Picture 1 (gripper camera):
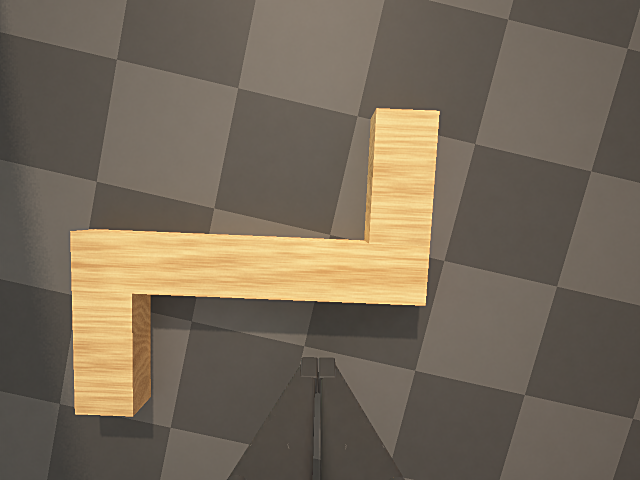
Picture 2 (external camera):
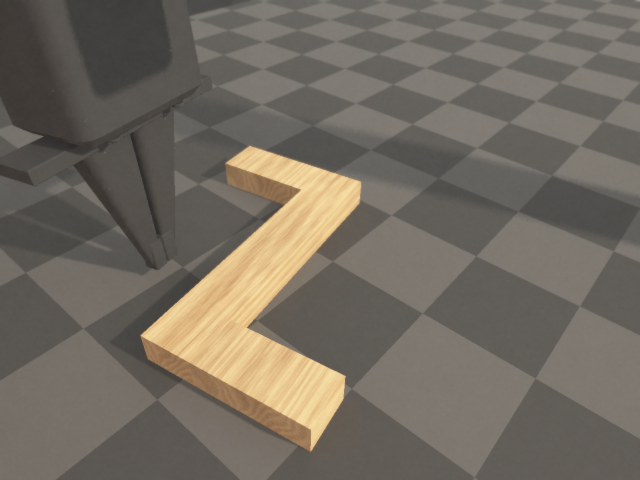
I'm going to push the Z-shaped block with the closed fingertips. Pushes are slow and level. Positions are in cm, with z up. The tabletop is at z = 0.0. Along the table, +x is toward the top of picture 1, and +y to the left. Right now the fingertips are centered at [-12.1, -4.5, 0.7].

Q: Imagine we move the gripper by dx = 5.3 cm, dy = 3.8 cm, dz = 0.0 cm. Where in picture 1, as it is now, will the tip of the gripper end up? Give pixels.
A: [229, 246]

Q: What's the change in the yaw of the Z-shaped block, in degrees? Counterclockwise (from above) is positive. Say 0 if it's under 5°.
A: 0
